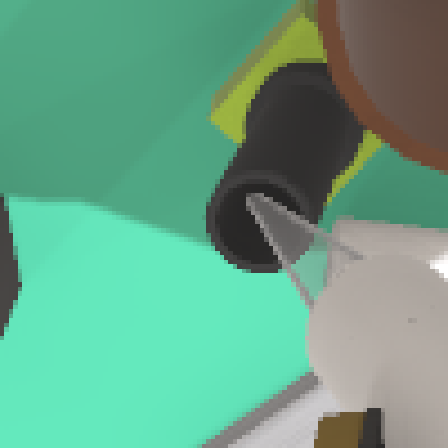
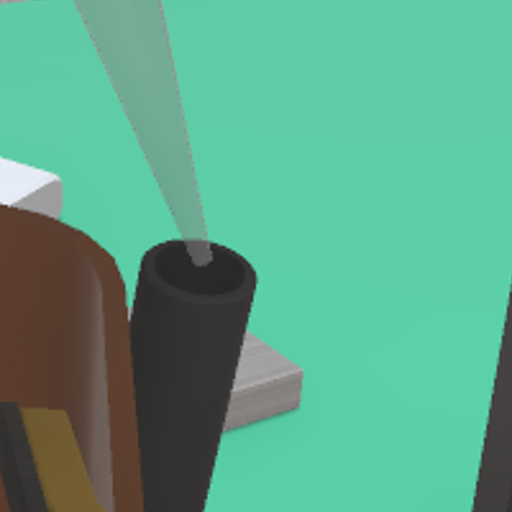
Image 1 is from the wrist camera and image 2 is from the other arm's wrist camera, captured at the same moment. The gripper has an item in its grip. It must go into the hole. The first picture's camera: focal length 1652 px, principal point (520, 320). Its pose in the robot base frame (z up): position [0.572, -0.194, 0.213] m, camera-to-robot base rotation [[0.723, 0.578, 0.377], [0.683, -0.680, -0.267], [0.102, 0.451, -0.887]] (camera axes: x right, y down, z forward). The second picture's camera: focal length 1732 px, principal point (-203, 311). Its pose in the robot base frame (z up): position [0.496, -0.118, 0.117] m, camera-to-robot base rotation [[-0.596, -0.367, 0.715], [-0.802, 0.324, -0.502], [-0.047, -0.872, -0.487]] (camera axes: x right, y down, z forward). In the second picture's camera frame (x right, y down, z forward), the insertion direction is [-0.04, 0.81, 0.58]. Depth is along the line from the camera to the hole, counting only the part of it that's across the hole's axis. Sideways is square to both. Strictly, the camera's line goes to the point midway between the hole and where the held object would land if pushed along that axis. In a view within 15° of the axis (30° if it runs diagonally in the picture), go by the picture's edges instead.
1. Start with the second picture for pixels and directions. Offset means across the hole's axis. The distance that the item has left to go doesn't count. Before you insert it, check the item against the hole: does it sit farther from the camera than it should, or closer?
Closer

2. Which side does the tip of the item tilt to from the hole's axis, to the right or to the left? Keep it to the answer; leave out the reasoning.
right
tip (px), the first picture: (255, 200)
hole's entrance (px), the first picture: (259, 223)
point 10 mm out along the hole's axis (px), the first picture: (247, 248)
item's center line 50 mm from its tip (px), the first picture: (396, 343)
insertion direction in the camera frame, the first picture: [0.00, -0.37, 0.93]
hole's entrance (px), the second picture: (199, 268)
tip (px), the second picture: (202, 260)
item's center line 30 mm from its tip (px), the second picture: (131, 39)
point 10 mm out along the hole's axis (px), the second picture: (213, 198)
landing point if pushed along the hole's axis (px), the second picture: (197, 288)
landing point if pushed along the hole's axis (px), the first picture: (259, 190)
